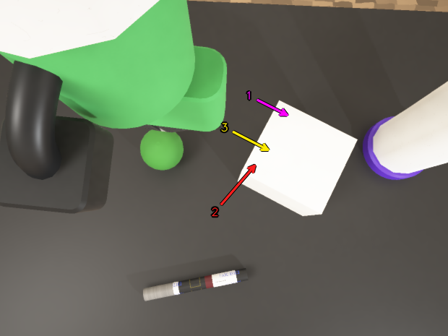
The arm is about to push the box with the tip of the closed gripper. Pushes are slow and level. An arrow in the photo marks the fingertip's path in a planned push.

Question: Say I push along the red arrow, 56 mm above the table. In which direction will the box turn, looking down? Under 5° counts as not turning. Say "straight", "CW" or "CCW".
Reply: CW
